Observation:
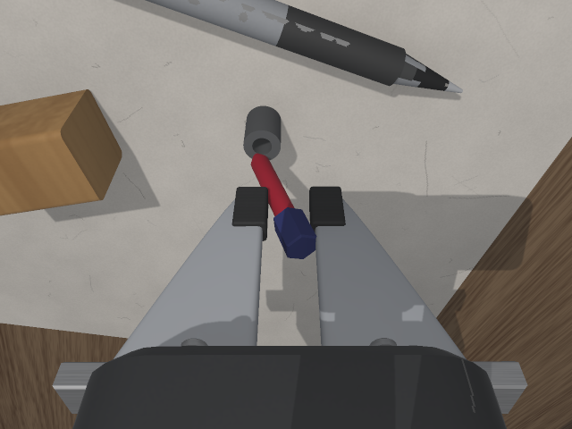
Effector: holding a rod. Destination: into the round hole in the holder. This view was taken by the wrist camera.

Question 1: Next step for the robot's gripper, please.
Swing the rod's rear end 18.6° to the left and 2.4° further from the camera, pivoting on its leading end. Shift the rod 1.5 mm to the right and 4.0 mm nearer to the camera. Then slide it straight in.
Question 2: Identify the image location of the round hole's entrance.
[262, 146]
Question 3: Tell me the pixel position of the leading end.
[256, 156]
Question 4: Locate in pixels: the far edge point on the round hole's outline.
[261, 154]
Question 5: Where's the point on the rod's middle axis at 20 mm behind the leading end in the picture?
[274, 191]
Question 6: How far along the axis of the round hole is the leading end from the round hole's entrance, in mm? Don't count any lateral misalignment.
0.6 mm
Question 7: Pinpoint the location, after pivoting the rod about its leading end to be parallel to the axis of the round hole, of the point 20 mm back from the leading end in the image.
[253, 194]
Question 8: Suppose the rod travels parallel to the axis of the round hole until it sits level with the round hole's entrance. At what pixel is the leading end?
[257, 155]
